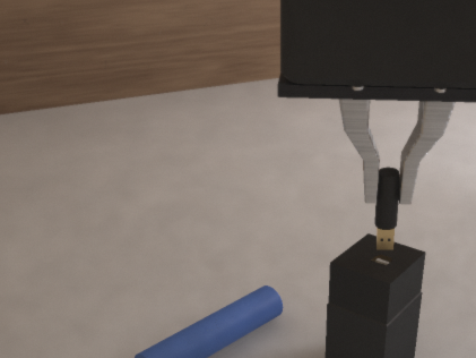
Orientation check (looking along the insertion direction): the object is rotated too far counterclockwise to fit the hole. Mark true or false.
True
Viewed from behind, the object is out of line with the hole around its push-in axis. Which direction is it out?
Counterclockwise
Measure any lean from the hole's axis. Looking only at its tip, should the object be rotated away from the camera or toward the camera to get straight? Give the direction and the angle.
Toward the camera, 2°
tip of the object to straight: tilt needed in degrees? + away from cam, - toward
-2°
